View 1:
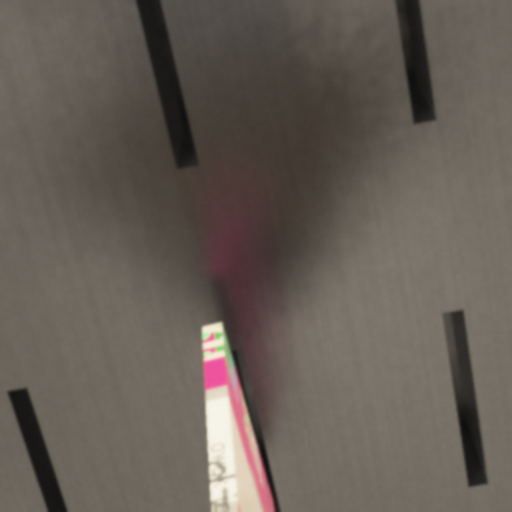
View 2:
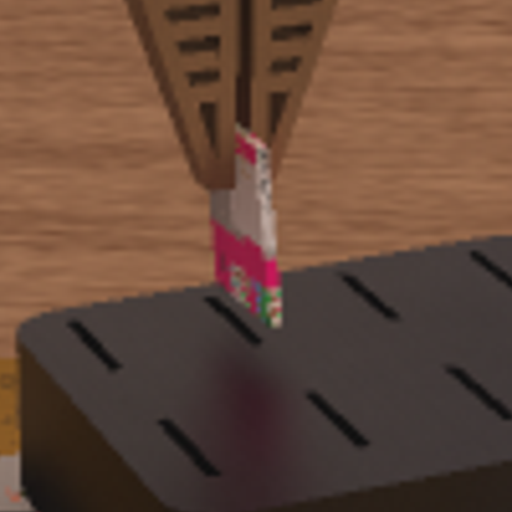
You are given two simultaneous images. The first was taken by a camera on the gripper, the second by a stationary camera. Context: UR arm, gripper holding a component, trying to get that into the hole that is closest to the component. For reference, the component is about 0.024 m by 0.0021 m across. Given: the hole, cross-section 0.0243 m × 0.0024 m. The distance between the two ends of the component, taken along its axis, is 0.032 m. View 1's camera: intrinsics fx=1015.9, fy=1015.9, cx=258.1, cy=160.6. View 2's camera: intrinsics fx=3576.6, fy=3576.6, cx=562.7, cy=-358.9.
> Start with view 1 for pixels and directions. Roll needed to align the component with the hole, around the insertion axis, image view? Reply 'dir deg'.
cw 2
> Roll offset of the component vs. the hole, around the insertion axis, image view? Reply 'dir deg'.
ccw 2
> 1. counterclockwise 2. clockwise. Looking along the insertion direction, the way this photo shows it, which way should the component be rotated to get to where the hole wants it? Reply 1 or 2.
2
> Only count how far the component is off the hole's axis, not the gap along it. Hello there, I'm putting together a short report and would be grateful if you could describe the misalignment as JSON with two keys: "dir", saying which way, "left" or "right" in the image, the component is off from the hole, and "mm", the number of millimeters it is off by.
{"dir": "left", "mm": 2}
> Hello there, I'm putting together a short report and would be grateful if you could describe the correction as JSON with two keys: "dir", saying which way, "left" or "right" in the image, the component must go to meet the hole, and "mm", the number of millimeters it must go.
{"dir": "right", "mm": 2}
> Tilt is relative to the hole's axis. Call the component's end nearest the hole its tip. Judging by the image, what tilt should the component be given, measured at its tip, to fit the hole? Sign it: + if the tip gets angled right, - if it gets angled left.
4°
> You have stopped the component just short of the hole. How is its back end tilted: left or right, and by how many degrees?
Right, 4°
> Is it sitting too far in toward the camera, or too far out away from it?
Too far in toward the camera
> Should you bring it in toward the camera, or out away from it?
Out away from it
